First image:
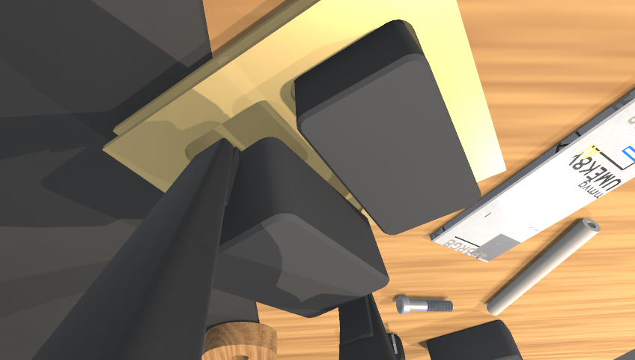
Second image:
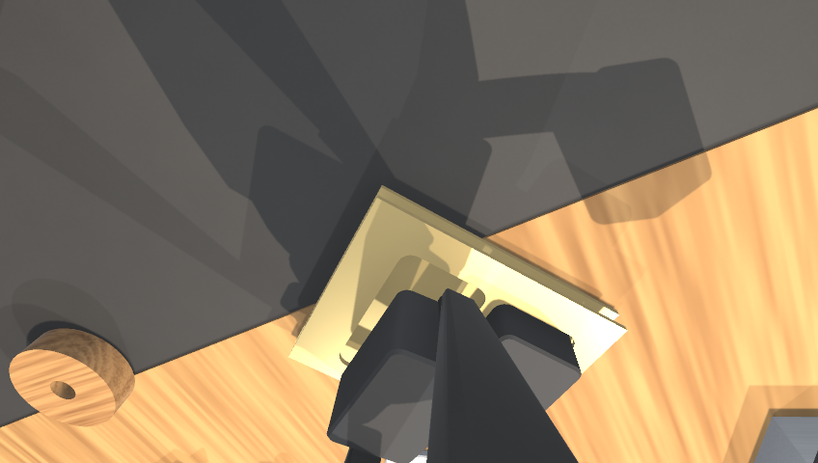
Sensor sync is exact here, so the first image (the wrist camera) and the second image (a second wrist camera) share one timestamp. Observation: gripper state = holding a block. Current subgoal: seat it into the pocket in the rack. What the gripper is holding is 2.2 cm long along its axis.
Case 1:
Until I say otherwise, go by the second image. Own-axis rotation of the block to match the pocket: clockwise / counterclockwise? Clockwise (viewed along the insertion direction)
clockwise
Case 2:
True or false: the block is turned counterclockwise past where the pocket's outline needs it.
True
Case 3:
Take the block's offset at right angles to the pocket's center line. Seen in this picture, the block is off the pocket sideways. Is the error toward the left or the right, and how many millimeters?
Toward the right, 1.1 mm
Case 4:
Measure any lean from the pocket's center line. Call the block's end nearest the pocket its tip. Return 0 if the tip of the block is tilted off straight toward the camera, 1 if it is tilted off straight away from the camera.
0
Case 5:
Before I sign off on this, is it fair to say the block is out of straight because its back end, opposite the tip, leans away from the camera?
Yes
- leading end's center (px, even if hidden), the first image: (287, 207)
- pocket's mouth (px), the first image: (283, 184)
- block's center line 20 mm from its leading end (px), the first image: (300, 272)
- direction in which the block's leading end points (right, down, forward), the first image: [-0.20, -0.75, 0.63]
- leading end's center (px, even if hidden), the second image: (408, 352)
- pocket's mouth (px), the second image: (408, 329)
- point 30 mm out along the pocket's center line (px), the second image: (397, 399)
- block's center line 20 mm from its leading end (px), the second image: (401, 408)
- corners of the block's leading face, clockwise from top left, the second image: (403, 287), (486, 322), (412, 402), (341, 377)
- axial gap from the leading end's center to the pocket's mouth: 9.8 mm
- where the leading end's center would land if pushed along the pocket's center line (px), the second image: (411, 331)
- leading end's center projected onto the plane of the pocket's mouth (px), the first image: (287, 182)
